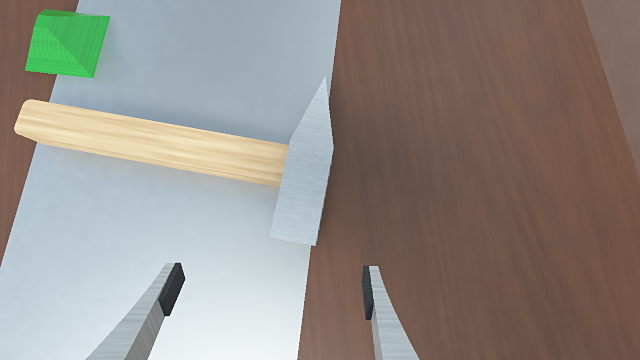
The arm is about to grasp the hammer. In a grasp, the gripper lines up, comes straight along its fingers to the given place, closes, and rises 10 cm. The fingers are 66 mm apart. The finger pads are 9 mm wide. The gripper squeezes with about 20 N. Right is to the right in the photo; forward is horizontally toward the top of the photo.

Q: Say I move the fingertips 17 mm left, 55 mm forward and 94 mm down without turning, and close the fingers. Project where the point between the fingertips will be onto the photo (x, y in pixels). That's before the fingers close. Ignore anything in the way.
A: (268, 178)

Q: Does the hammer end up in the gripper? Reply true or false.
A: false
